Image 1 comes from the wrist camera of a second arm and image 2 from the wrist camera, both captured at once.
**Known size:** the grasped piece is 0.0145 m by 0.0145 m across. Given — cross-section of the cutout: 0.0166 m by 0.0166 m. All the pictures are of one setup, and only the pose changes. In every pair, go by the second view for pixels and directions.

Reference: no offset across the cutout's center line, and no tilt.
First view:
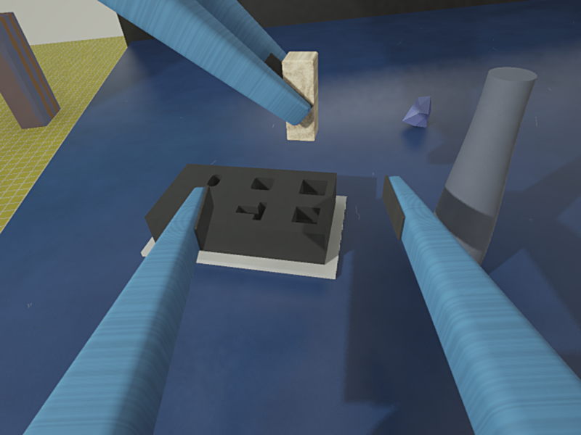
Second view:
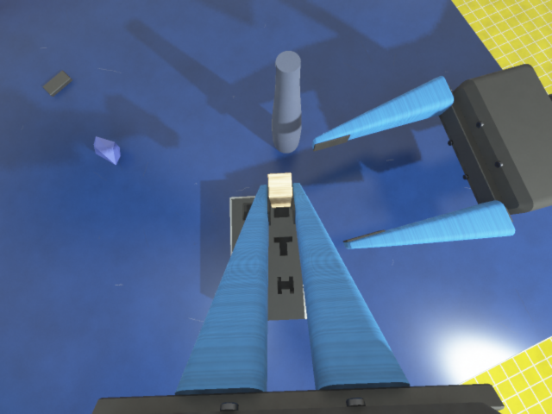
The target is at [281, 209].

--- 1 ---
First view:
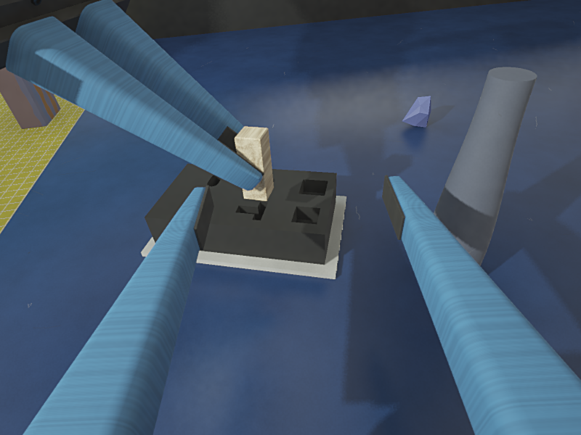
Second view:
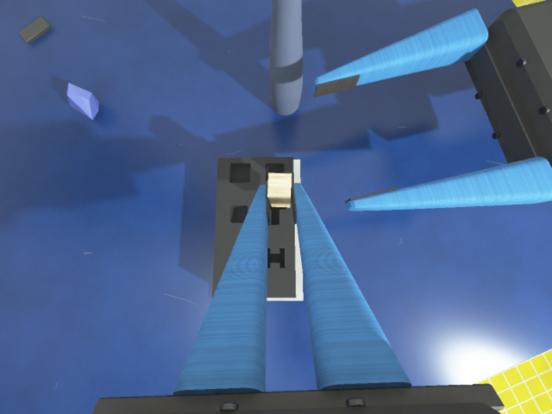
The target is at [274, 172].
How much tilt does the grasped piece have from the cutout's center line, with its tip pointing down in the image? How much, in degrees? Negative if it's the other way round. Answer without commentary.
0
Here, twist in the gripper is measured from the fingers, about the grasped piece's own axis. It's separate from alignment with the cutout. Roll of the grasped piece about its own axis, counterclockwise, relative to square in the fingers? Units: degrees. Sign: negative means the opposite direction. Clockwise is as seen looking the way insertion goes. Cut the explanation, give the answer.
-6
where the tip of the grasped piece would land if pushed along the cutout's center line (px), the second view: [281, 202]
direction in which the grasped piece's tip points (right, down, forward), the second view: [0.06, 0.18, 0.98]

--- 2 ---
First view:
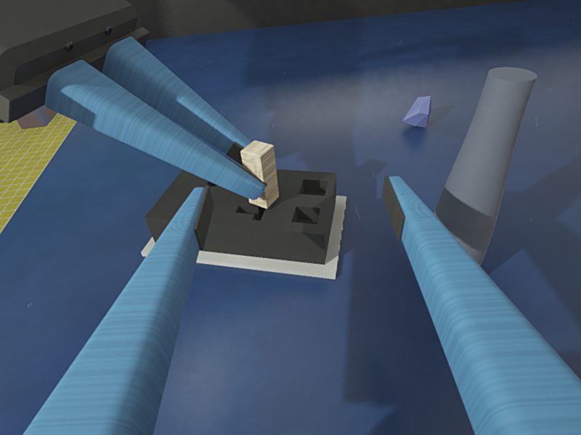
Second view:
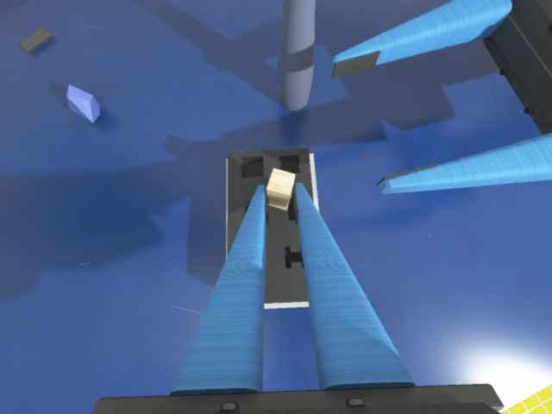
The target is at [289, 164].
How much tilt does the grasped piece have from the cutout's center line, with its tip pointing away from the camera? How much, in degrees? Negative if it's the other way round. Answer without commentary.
0
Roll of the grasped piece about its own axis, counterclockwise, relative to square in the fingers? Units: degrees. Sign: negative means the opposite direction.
-20
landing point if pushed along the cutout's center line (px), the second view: [280, 200]
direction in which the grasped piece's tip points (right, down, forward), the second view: [0.01, 0.25, 0.97]

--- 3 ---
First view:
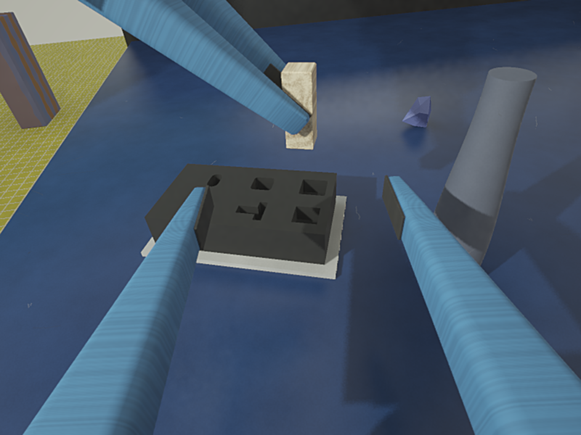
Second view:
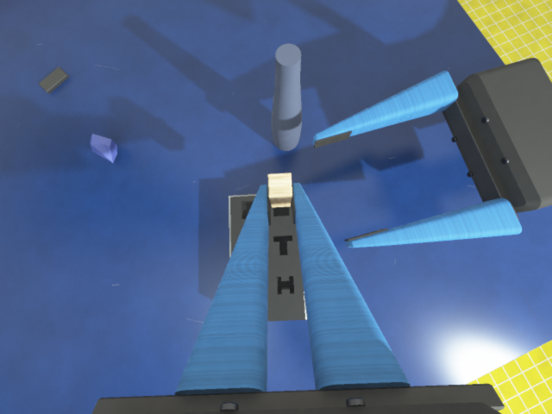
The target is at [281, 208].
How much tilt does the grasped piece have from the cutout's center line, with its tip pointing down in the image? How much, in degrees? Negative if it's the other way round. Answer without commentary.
0
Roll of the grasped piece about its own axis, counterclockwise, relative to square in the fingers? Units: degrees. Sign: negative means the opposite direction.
0
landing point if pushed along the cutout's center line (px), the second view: [281, 208]
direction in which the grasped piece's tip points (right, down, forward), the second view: [0.03, 0.17, 0.98]

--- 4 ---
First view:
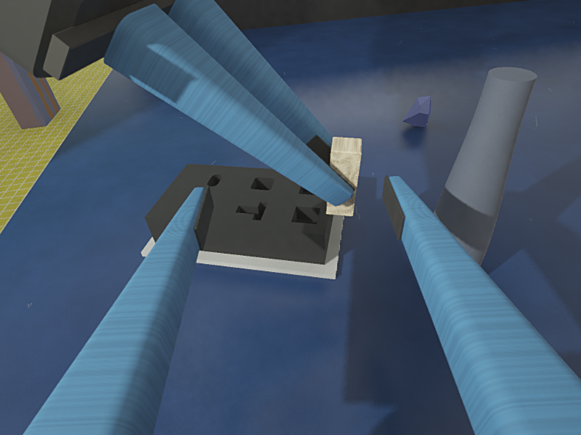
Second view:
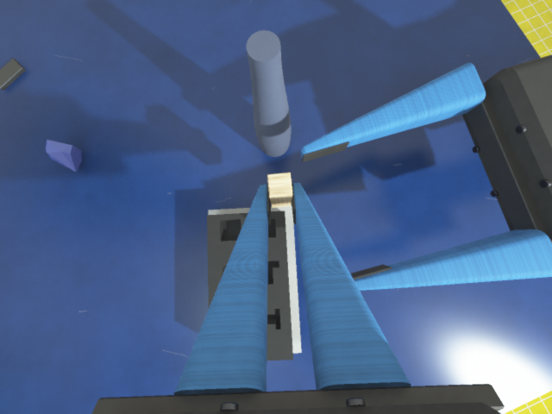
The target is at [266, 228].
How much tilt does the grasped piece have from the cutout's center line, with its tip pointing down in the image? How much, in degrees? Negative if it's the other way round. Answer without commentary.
3
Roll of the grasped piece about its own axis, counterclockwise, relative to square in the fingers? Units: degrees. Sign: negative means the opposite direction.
3
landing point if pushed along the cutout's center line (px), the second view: [281, 201]
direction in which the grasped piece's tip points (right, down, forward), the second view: [0.03, 0.17, 0.98]
